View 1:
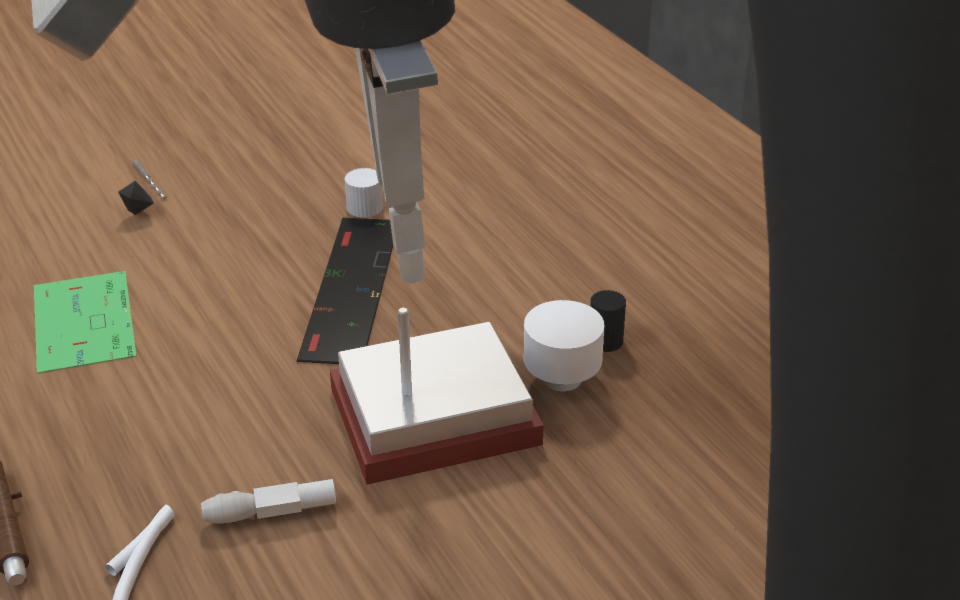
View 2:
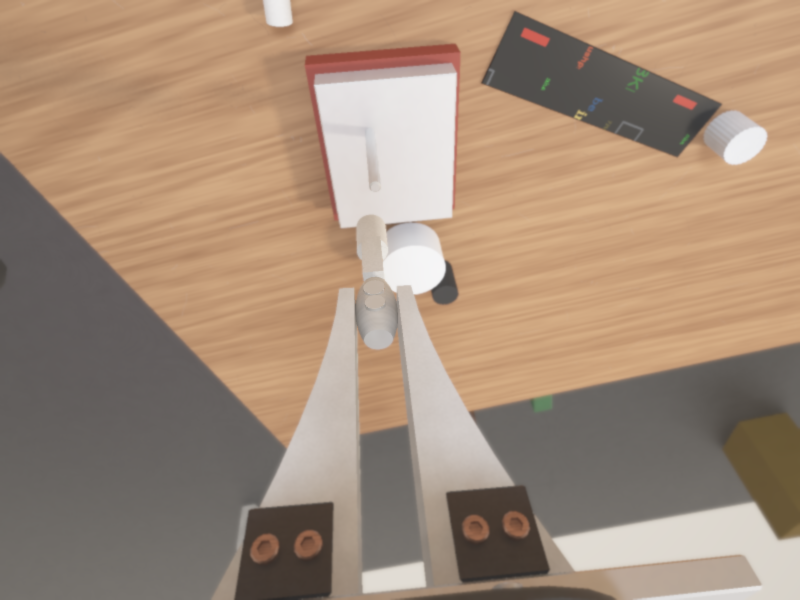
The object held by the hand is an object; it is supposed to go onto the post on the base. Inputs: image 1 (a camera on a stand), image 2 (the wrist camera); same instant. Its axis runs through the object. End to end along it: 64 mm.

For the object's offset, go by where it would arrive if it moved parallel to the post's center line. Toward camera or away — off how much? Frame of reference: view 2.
4.8 mm away from the camera.

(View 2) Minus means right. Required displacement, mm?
-3.3 mm

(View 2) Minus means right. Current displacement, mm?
3.3 mm

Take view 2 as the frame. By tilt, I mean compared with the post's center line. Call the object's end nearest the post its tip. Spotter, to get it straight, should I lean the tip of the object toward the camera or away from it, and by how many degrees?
Toward the camera, 3.7°

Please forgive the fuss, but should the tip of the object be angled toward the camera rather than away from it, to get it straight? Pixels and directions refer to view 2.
Yes
